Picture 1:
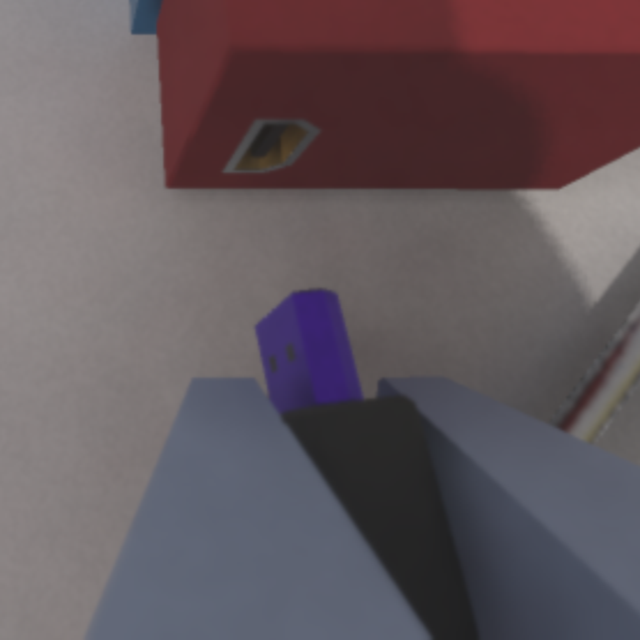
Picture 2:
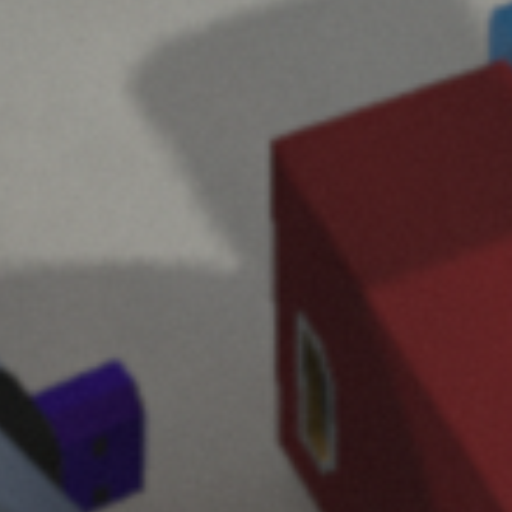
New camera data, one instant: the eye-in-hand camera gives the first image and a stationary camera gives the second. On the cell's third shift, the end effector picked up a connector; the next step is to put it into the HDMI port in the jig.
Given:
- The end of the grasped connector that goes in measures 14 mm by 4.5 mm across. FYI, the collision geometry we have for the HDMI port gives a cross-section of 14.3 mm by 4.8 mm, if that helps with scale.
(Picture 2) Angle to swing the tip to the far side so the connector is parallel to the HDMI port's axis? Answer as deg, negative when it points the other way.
-6

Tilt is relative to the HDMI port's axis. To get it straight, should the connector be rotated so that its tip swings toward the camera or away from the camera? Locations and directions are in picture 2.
Toward the camera

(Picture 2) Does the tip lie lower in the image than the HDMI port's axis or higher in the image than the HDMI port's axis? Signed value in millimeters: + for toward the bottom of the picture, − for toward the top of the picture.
-2.9

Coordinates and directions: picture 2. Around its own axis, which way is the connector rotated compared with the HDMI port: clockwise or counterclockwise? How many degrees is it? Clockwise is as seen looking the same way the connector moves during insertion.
0°

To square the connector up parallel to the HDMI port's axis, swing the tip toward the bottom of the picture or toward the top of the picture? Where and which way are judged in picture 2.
Down

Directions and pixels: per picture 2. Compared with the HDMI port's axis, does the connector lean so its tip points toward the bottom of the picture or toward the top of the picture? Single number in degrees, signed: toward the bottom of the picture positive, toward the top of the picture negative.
-3

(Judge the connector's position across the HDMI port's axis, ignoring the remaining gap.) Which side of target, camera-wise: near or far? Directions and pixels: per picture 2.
Near.

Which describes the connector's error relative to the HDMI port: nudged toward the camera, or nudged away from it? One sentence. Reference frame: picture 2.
It's nudged toward the camera.
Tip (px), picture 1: (295, 306)
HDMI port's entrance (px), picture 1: (271, 148)
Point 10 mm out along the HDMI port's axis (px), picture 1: (281, 247)
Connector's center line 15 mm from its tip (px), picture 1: (338, 490)
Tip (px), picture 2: (133, 432)
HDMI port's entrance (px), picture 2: (316, 401)
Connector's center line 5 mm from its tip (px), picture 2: (78, 456)
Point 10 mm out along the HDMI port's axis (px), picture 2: (206, 442)
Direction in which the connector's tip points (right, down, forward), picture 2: [0.83, -0.37, 0.42]
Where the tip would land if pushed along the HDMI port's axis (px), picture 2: (314, 365)
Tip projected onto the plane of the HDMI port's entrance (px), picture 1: (277, 134)
